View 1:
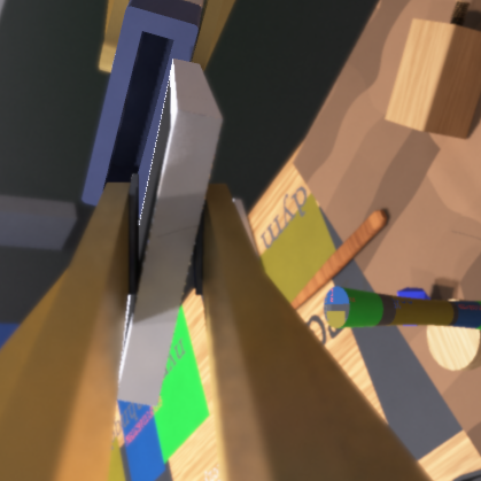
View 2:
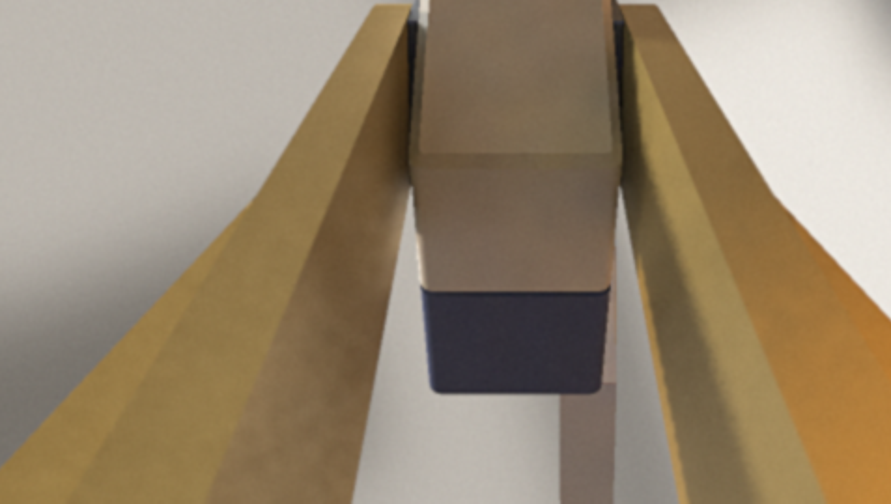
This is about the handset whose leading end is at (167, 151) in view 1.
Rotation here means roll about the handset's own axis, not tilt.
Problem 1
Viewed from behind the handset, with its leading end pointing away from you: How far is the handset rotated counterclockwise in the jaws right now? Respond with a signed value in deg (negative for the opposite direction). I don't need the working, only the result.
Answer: -11
